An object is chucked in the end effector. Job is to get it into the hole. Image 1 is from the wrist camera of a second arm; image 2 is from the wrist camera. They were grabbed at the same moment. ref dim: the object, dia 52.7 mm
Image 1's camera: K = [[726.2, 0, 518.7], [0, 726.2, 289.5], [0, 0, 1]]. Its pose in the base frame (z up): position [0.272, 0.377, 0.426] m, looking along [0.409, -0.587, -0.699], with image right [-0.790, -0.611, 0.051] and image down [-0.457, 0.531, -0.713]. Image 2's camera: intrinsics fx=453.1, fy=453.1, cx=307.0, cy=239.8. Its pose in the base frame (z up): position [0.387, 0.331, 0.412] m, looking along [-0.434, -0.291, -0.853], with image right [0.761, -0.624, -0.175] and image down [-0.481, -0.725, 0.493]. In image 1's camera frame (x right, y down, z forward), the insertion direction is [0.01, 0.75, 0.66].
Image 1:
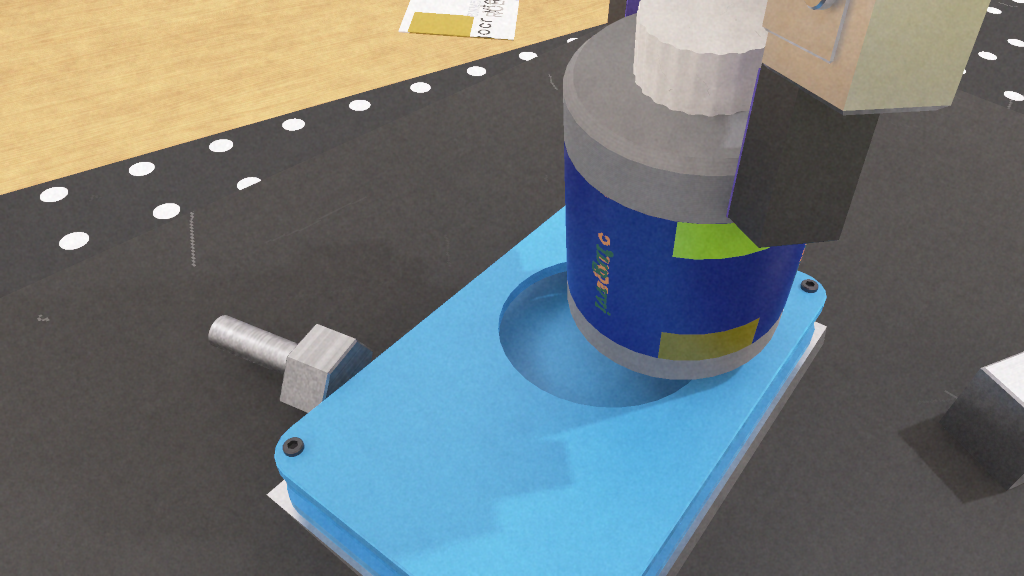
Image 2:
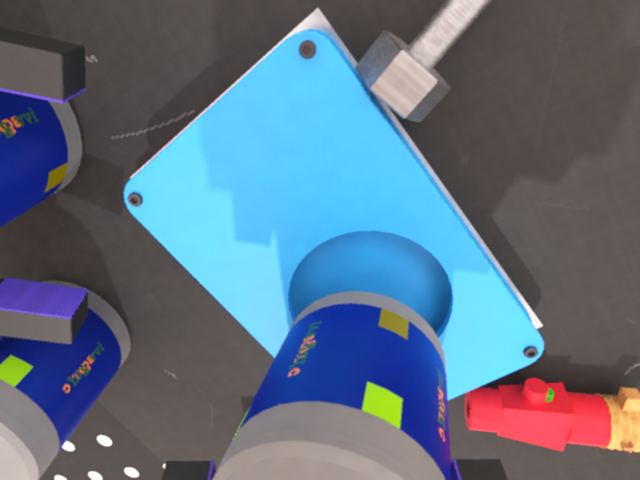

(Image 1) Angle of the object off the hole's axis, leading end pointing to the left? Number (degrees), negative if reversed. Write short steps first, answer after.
Leading end at [671, 296]
50 mm back along its center line: [695, 138]
If it were straight, that would be at [702, 117]
The difference has a component of 5.4 px to the left
At about 5.01 px/mm, that's 5.4 / 5.01 = 1.1 mm
Its rear end leans asin(1.1 / 50) = 1° that way, so its leading end points to the right
Answer: -1

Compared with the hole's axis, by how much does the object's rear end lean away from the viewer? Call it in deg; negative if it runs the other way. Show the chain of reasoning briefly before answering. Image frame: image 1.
Leading end at [671, 296]
50 mm back along its center line: [695, 138]
If it were straight, that would be at [702, 117]
The difference has a component of 18.9 px toward the viewer
At about 2.4 px/mm, that's 18.9 / 2.4 = 7.9 mm
Its rear end leans asin(7.9 / 50) = 9° that way, so its leading end points away from the viewer
Answer: -9

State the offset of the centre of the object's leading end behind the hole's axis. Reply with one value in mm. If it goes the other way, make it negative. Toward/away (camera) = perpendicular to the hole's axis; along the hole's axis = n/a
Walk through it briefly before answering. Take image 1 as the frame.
Image 1: leading end at [671, 296], hole at [603, 325]
Image 2: leading end at [363, 358], hole at [368, 304]
Let g be the gap along the axis, d the offset away from image 1's camera, and s the offset to the right in image 1
s ≈ 16.0 mm
In image 1 it looks 8.9 mm out along the axis: 0.72 g + 0.7 d - 0.04 s = 8.9
In image 2 it looks -1.9 mm across the axis (right is positive): 0.87 d - 0.49 s = -1.9
Solving: g = 6.6 mm, d = 6.8 mm
Answer: +6.8
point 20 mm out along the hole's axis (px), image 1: [608, 264]
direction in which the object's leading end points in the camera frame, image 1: [0.07, 0.64, 0.77]
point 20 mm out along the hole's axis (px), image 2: [369, 343]
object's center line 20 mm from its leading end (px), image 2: [354, 399]
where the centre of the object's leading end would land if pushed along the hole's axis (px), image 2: [363, 345]
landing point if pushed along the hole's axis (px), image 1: [668, 315]

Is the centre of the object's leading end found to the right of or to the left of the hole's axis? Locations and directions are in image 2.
left

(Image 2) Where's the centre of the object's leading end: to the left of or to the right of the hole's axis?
left
